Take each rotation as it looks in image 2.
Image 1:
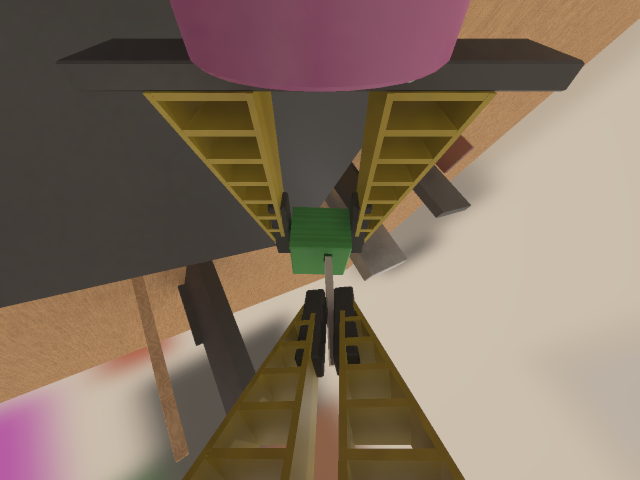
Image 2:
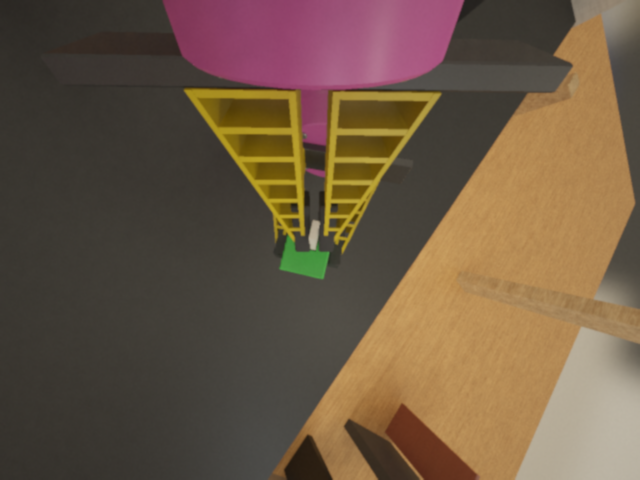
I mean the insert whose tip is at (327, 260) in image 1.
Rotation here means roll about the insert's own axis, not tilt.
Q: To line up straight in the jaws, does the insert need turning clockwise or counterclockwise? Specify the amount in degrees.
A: 12.6 degrees counterclockwise
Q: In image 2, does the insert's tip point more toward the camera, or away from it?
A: Away
